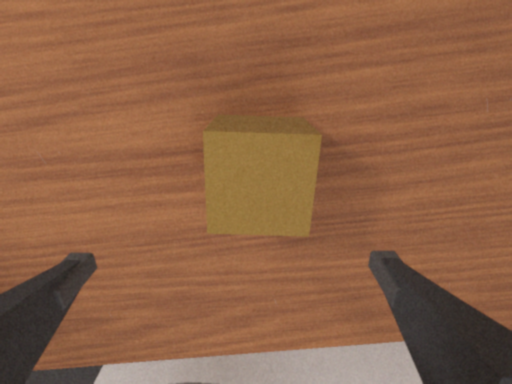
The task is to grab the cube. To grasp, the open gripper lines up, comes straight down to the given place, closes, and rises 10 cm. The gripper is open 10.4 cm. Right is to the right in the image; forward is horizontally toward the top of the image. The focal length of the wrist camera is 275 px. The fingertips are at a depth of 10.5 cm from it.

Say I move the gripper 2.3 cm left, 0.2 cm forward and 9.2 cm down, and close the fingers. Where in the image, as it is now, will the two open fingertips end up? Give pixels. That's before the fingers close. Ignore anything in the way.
[133, 174] and [285, 172]

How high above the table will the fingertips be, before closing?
3.7 cm

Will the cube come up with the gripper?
No.
